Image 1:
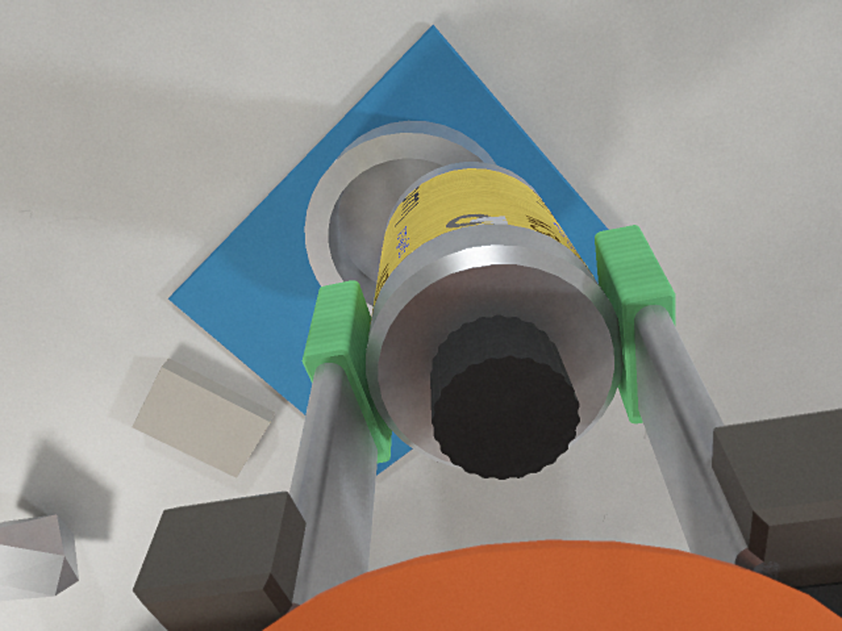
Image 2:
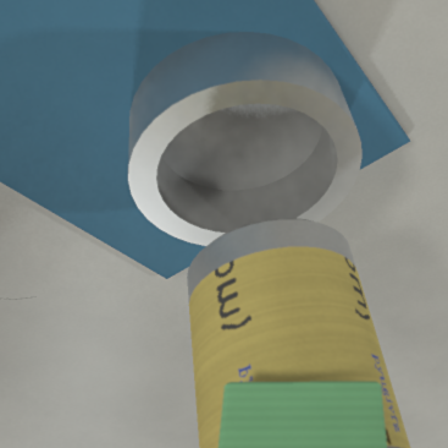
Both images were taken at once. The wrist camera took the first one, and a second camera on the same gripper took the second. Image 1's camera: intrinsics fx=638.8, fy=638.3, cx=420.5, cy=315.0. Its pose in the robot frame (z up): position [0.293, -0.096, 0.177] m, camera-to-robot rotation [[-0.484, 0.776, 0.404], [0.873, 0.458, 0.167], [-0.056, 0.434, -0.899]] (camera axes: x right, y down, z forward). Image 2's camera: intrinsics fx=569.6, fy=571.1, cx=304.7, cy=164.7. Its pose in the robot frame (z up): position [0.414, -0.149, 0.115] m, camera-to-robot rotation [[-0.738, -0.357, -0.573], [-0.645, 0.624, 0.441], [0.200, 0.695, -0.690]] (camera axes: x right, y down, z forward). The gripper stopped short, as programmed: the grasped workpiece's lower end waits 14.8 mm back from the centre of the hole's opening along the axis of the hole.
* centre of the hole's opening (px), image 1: x=410, y=241
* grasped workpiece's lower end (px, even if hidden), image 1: x=467, y=243
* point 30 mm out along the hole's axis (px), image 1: x=400, y=287
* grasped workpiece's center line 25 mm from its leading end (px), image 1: x=476, y=284
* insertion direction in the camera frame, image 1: [0.06, -0.43, 0.90]
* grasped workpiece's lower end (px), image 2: x=269, y=262
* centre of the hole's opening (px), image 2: x=249, y=175
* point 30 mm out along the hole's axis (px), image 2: x=269, y=281
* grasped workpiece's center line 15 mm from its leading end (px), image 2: x=280, y=320
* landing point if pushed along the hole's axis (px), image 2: x=260, y=215
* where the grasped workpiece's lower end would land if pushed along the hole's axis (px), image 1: x=467, y=224
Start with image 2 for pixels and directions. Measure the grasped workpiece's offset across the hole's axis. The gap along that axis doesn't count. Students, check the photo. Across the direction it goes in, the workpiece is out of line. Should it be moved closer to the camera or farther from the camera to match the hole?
Closer
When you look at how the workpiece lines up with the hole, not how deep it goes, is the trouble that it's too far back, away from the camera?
Yes
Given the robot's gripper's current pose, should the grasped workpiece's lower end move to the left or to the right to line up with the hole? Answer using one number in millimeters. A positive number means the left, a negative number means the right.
1
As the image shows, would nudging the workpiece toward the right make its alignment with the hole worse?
Yes
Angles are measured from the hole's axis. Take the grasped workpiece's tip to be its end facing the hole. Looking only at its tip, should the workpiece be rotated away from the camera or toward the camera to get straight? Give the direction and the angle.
Away from the camera, 3°
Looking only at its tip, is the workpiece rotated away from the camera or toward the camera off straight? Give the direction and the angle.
Toward the camera, 3°
